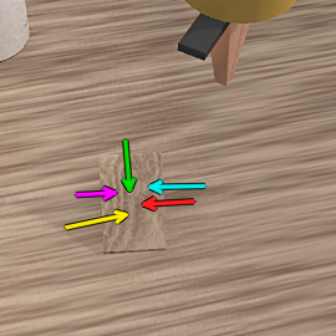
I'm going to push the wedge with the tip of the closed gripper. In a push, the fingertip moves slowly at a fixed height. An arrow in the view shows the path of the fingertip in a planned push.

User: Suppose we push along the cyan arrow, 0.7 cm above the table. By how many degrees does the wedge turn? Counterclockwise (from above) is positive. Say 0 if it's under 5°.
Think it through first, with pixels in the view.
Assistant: The push goes from [203, 186] to [150, 187].
In the view, it goes mostly left.
The center of mass is at [131, 199]. Projected to the push's height, it's at [131, 206].
The push's line passes above the center of mass.
Pushing left, above the center of mass, turns it counterclockwise.
Answer: 16
